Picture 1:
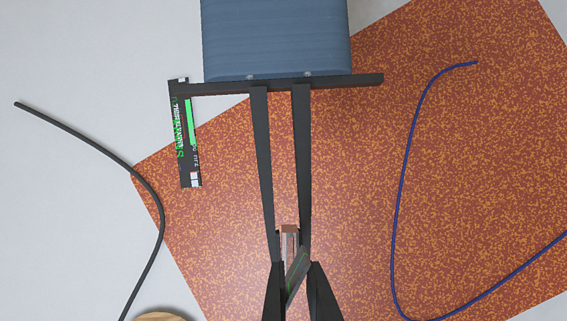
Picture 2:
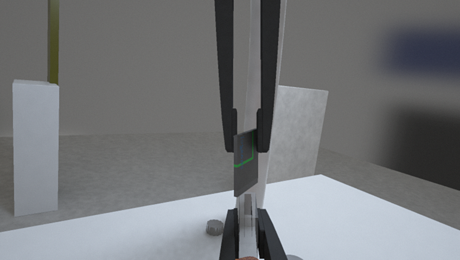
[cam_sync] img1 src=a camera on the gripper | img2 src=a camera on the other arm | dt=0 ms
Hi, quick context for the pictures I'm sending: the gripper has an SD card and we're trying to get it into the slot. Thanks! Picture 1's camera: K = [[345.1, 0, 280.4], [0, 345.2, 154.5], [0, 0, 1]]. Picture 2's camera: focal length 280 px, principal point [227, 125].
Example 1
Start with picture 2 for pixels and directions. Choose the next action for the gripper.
Twist the SD card 28° anticlockwise, as seen from its back end. Shift the SD card 1 mm to the right. Then slide it straight in.
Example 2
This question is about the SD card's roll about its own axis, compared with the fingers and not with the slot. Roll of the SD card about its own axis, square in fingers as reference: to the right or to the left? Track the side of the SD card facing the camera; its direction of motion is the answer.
left
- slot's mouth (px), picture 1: [290, 260]
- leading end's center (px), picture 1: [292, 265]
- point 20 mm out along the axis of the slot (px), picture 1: [292, 272]
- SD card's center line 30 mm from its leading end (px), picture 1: [296, 286]
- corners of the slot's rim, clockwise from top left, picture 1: [286, 237], [294, 237], [294, 283], [287, 283]
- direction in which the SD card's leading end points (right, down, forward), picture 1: [-0.02, 0.01, 1.00]
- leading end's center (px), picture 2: [246, 189]
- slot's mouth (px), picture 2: [247, 203]
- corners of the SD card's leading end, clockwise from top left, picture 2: [233, 196], [254, 182], [258, 182], [237, 197]
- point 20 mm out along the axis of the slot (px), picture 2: [248, 168]
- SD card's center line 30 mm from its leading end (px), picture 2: [246, 135]
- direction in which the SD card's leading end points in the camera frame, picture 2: [0.01, 0.99, 0.17]
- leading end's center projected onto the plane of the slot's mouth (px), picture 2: [246, 203]
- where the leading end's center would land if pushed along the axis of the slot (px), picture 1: [292, 260]
